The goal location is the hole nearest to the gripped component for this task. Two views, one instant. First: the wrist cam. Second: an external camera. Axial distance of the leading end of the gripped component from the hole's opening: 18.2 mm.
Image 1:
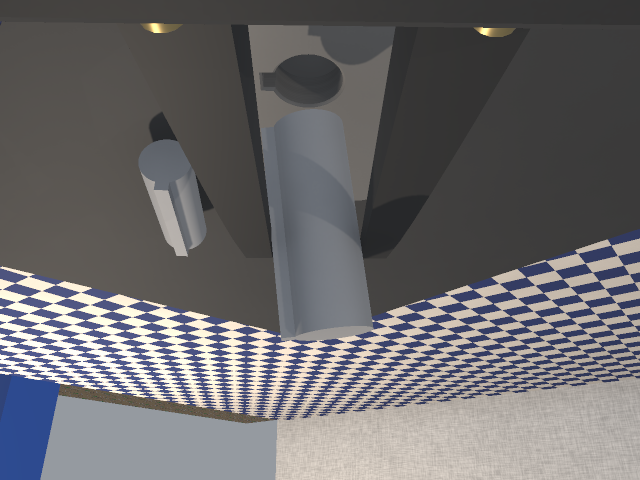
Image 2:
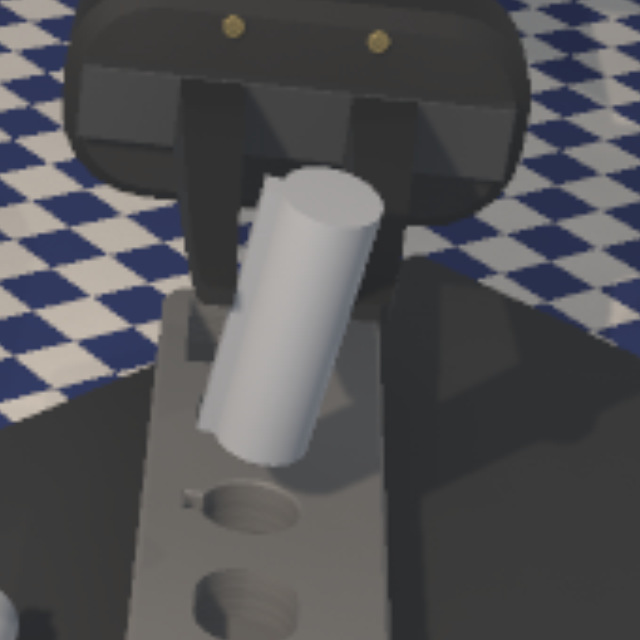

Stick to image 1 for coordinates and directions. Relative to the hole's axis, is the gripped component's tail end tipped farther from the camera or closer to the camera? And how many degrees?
Farther, 8°
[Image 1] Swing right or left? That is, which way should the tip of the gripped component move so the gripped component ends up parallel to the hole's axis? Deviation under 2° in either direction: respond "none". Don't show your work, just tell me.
Right
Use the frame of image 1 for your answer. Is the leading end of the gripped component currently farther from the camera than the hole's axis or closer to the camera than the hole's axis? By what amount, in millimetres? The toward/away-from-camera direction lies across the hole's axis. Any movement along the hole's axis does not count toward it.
0.0 mm
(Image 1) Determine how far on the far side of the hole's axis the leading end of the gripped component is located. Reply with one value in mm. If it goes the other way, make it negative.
0.0
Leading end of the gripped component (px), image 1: [307, 128]
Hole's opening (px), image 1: [308, 82]
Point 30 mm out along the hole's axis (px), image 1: [307, 160]
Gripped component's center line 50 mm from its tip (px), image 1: [328, 289]
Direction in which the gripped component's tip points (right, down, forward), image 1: [-0.12, -0.94, 0.31]
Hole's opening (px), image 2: [250, 506]
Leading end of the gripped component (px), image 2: [260, 434]
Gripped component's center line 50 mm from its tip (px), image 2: [317, 246]
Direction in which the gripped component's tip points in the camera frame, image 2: [-0.19, 0.70, 0.69]
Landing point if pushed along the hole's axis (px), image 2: [250, 506]
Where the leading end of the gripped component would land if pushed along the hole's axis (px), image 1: [308, 82]
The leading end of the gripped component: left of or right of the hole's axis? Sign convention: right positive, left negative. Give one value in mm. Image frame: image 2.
0.0
